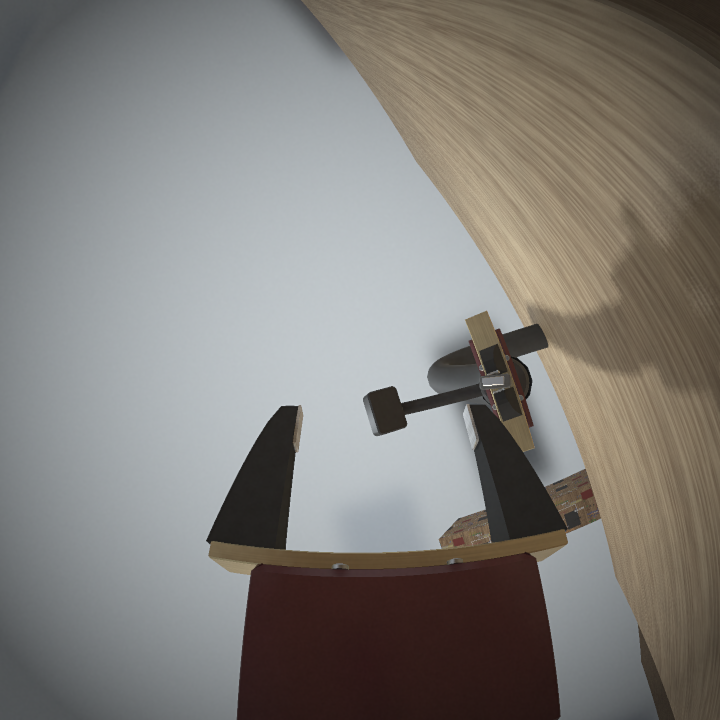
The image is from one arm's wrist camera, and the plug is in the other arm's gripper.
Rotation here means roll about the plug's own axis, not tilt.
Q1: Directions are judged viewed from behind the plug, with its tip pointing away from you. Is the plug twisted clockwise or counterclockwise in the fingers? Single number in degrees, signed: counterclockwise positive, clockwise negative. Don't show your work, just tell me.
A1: 15

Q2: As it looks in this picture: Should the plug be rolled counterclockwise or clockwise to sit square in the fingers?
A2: counterclockwise
